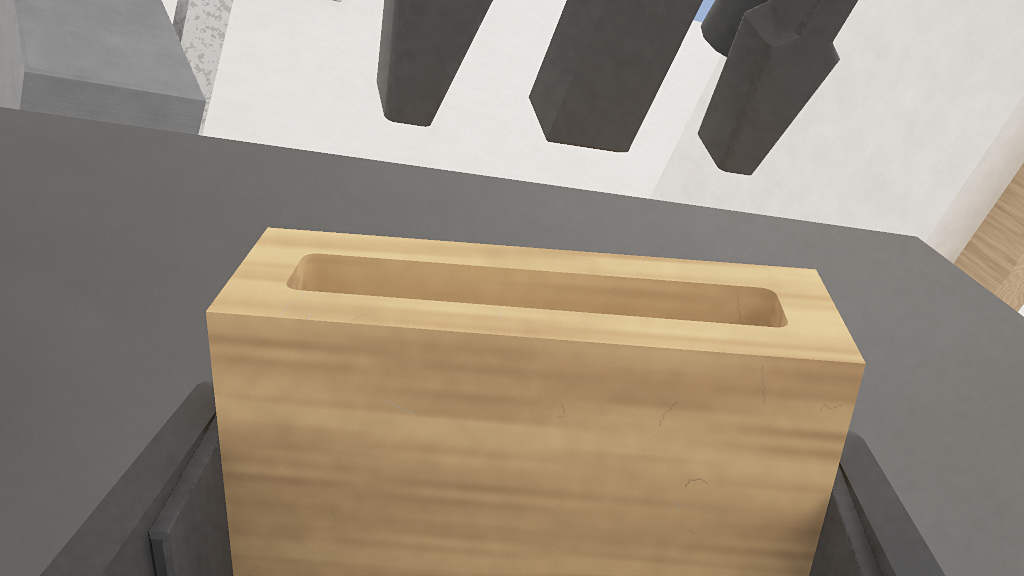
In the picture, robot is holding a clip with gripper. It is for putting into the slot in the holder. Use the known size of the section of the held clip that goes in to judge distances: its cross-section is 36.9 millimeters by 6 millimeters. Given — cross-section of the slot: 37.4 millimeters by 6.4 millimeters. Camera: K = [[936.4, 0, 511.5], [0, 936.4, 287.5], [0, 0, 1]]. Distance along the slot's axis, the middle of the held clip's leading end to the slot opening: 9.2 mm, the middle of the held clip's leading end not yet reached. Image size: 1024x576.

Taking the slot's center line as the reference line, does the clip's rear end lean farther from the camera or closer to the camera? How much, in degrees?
Closer, 12.9°
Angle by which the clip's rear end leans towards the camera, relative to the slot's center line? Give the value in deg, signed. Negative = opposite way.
+12.9
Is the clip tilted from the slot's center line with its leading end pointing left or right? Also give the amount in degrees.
Left, 16.4°
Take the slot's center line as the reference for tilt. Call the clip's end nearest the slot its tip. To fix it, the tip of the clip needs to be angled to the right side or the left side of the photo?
It needs to be angled to the right side.
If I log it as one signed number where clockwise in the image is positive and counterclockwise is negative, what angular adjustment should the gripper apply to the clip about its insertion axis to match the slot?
19.6°
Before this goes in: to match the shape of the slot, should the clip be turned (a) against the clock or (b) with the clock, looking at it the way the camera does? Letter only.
b
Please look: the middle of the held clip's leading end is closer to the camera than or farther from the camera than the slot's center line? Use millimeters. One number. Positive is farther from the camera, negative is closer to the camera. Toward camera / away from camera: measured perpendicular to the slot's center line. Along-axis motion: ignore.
+11.6
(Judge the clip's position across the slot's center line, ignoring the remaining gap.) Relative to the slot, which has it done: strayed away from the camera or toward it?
away
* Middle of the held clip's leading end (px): (575, 129)
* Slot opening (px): (536, 288)
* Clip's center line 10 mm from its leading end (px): (623, 22)
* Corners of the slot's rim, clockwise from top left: (304, 252), (774, 288), (791, 328), (282, 288)
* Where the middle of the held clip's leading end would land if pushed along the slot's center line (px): (566, 230)
